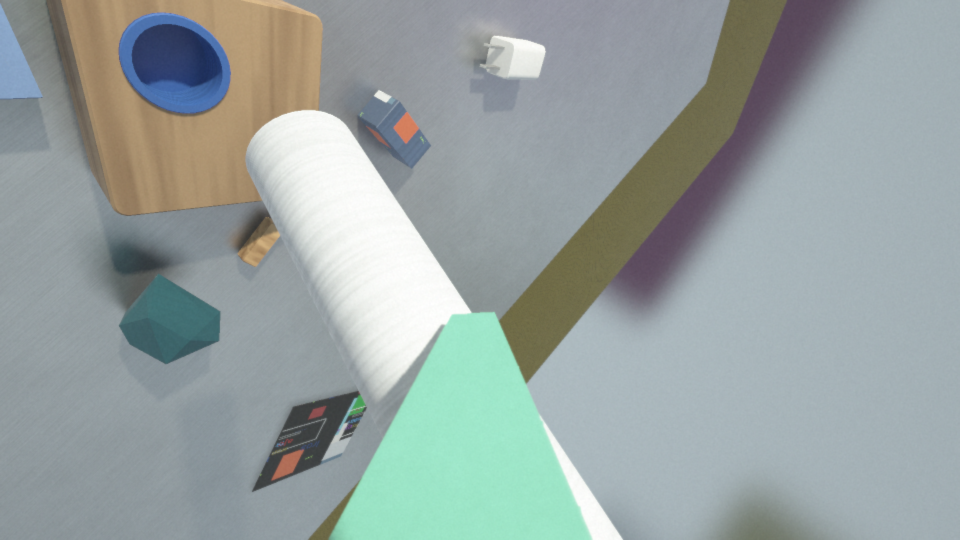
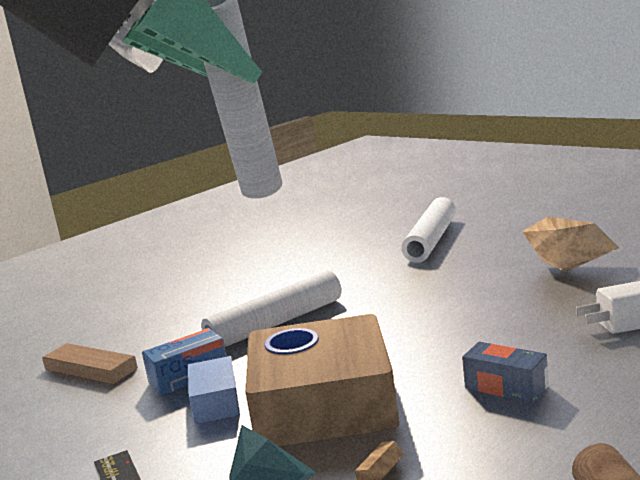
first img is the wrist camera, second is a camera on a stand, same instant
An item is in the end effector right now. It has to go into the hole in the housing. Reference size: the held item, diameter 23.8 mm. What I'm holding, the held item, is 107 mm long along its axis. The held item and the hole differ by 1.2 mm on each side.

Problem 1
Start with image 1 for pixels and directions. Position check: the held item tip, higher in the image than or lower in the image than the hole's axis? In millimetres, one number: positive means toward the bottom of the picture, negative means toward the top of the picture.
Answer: -6
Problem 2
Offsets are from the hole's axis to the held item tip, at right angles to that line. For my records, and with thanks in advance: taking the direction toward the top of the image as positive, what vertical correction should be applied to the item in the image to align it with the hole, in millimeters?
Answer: -6 mm
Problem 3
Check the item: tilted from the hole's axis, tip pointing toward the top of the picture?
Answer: yes
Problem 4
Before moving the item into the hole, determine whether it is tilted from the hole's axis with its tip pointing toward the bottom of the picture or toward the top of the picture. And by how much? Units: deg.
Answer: up, 15°
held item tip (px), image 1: (303, 156)
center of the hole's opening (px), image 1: (180, 67)
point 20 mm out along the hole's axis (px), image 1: (201, 84)
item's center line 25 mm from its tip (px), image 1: (351, 237)
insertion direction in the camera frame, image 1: [-0.71, -0.53, 0.47]
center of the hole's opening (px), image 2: (291, 339)
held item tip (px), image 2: (261, 186)
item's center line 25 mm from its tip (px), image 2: (251, 148)
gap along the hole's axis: 93 mm
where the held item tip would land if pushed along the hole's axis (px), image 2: (286, 336)
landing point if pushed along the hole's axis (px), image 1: (167, 49)
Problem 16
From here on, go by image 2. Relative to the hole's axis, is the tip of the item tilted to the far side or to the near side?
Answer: far side
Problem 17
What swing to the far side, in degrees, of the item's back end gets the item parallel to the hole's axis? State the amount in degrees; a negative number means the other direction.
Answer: 18
